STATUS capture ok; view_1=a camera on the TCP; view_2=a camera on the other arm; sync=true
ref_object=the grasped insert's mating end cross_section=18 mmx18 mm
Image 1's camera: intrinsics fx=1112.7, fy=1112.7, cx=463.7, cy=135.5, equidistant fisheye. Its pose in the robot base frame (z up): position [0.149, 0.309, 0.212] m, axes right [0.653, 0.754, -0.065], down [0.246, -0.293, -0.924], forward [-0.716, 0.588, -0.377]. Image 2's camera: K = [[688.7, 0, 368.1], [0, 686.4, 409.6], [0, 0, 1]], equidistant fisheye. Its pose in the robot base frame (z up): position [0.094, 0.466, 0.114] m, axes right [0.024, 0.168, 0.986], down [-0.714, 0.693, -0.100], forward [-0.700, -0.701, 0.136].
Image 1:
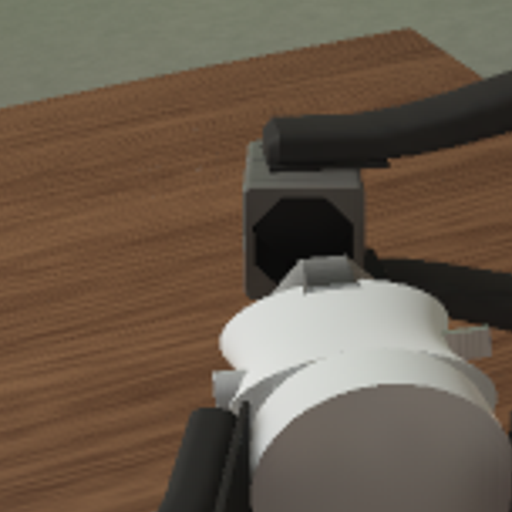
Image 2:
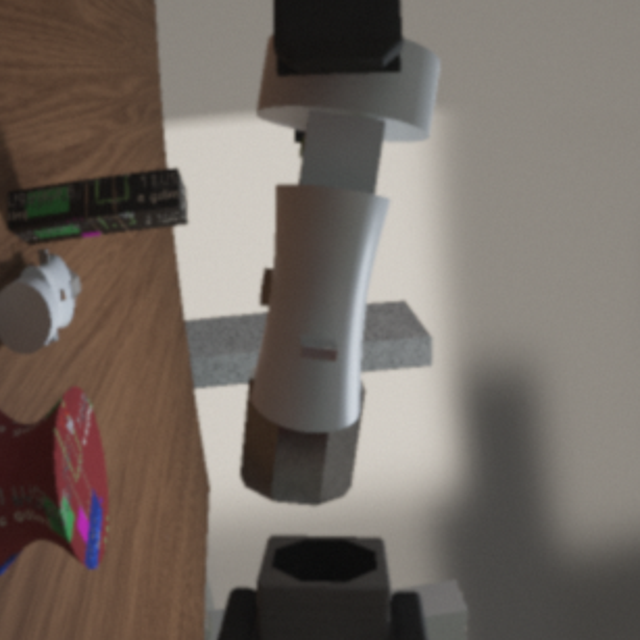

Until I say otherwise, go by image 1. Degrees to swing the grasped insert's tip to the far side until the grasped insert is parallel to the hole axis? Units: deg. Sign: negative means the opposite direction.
-6

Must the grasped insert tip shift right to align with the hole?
no

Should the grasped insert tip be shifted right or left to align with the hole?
left

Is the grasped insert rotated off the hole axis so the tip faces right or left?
left

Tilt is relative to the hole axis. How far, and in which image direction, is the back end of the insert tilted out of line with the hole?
4° to the right

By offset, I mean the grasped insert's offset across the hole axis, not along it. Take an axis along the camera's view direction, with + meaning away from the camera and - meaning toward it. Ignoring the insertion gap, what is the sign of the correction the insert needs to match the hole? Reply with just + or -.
-
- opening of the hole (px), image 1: (304, 244)
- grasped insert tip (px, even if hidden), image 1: (326, 304)
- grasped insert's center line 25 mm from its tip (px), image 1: (342, 355)
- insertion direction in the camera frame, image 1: [-0.15, -0.27, 0.95]
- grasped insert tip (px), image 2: (294, 484)
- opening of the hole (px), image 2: (324, 559)
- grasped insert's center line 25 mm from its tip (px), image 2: (312, 335)
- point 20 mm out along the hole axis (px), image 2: (326, 451)
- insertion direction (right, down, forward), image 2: [-0.03, 0.98, 0.21]
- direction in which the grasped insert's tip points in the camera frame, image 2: [-0.14, 0.95, 0.26]
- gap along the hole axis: 15.1 mm
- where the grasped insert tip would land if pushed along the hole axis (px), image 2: (294, 566)
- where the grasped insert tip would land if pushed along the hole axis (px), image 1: (323, 270)

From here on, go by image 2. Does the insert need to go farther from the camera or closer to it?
Farther from the camera, by 3.3 mm.

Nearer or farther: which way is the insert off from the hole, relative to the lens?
Nearer
